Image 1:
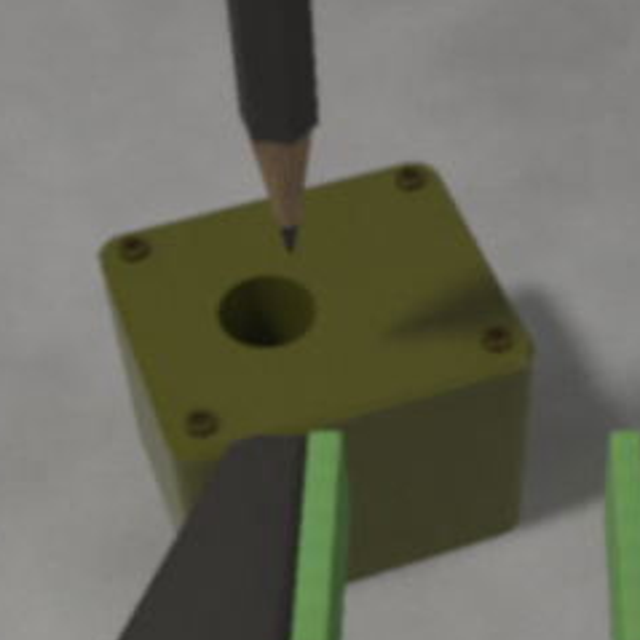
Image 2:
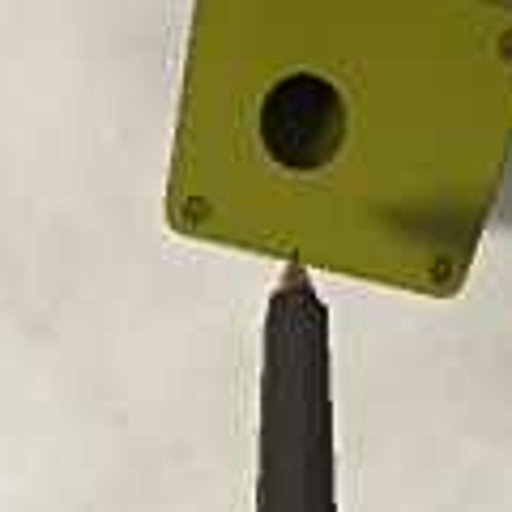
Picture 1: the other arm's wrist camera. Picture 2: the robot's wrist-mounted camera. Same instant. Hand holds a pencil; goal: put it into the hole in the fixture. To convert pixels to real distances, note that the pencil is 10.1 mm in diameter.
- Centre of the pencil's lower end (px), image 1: x=290, y=250
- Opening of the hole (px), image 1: x=267, y=311
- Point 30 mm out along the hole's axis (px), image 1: x=249, y=160
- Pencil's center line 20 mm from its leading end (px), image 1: x=280, y=136
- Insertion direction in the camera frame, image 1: [-0.03, 0.57, 0.82]
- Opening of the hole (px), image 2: x=303, y=123
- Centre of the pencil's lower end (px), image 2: x=295, y=253
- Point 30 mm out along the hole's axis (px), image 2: x=304, y=188
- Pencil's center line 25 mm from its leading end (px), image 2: x=295, y=322
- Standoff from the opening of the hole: 23.8 mm
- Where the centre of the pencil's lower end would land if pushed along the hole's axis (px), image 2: x=295, y=199
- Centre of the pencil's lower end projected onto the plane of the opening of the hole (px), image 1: x=301, y=365
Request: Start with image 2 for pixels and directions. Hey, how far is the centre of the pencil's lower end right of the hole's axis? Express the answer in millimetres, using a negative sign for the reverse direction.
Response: -1.5
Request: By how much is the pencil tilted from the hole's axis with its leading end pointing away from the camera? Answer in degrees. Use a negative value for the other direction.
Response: 0
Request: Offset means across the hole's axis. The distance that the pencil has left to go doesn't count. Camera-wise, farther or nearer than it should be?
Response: Farther
